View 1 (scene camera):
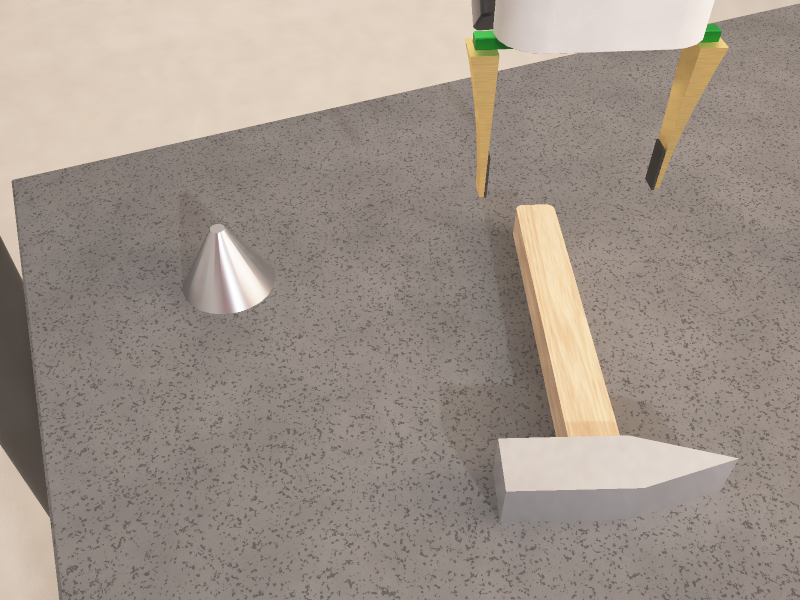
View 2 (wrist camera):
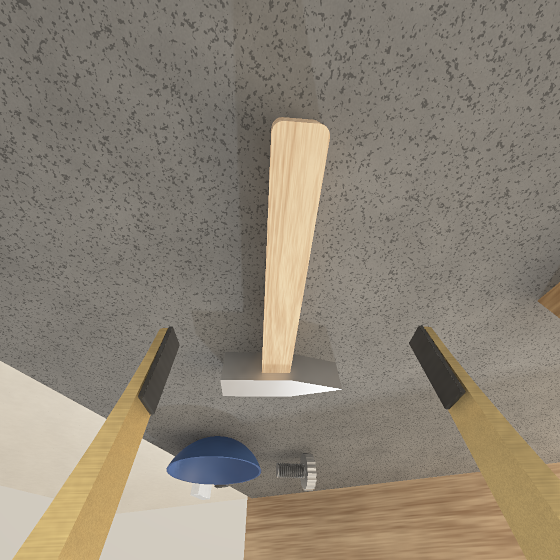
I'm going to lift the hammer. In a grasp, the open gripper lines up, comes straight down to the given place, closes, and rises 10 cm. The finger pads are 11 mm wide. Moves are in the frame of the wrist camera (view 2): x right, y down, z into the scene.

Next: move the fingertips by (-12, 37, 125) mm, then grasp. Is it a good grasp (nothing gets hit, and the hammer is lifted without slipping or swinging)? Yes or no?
Yes

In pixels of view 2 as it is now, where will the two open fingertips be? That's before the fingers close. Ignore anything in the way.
(223, 344) and (323, 343)

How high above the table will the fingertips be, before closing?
5 mm

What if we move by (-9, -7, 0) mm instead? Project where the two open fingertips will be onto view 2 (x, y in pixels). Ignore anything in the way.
(153, 316) and (390, 315)

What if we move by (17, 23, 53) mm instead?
(243, 353) and (392, 352)

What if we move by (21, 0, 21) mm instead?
(241, 324) and (432, 323)

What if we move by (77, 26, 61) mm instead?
(338, 354) and (478, 353)

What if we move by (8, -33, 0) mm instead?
(198, 248) and (434, 250)

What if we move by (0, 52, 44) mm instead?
(210, 408) and (370, 406)

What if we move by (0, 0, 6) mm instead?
(183, 332) and (404, 330)
